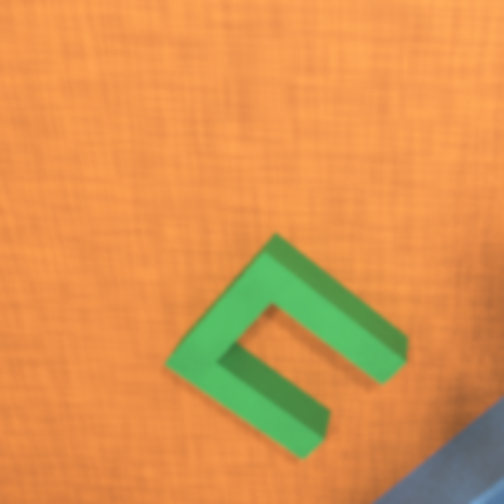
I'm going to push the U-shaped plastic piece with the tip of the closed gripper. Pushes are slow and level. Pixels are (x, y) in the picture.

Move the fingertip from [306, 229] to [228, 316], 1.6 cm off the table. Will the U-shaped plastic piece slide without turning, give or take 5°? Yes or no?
No
